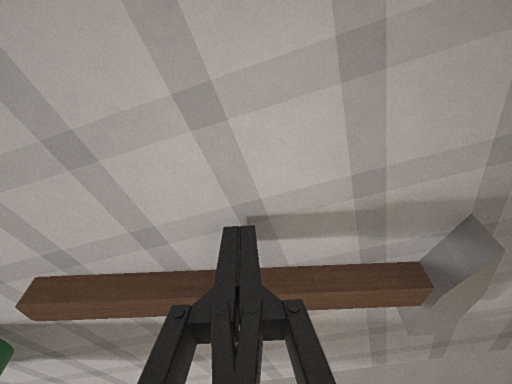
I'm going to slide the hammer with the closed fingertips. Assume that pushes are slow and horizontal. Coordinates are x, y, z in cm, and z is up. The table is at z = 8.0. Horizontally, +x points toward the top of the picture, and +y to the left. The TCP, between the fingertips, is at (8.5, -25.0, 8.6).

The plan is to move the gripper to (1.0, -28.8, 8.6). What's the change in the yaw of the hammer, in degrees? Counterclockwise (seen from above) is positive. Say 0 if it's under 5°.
33
